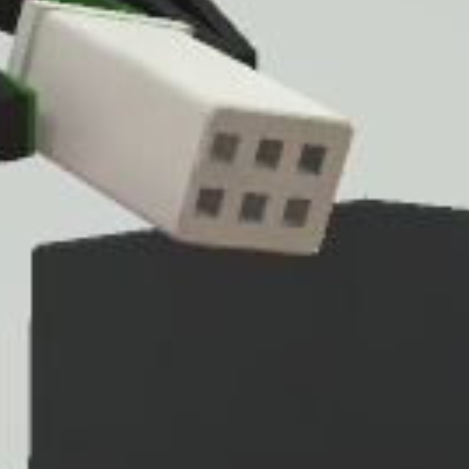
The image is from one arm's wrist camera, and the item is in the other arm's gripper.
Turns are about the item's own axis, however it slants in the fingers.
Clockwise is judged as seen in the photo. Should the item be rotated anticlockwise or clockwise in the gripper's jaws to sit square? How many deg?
Anticlockwise, 16°
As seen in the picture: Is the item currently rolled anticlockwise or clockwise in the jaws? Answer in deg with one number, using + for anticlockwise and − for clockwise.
-16
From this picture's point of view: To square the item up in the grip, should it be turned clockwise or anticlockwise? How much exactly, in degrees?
Anticlockwise, 16°
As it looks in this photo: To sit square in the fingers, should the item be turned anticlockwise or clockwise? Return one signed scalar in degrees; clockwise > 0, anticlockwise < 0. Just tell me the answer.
-16
